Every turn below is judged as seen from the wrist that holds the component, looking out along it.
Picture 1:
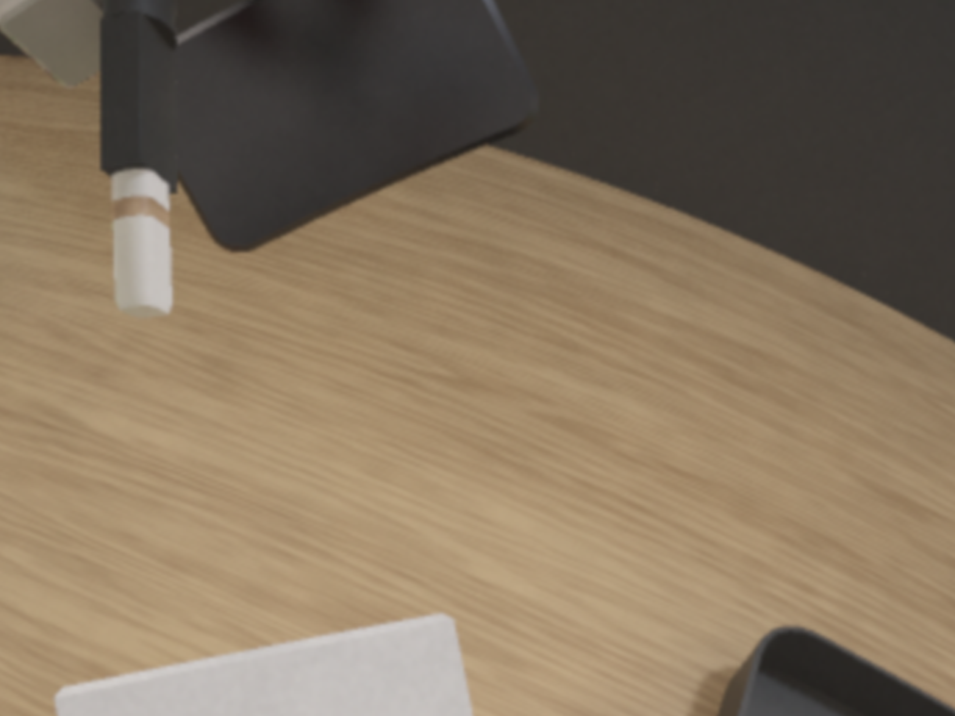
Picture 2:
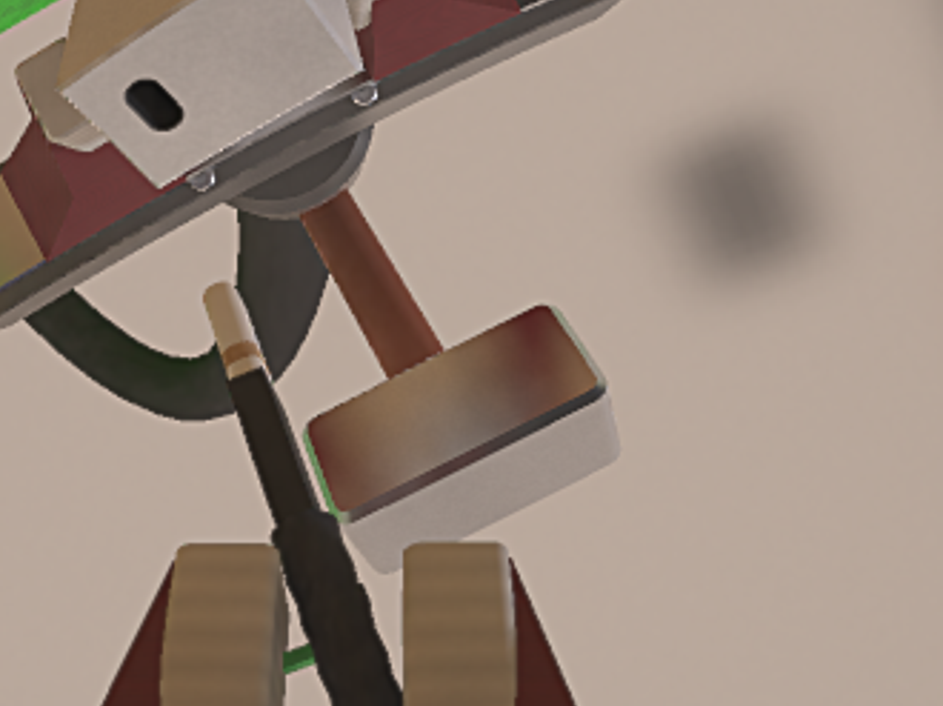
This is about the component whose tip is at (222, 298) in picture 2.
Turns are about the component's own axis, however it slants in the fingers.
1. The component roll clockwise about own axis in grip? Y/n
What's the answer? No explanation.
no
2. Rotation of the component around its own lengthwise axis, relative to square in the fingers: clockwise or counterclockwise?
counterclockwise
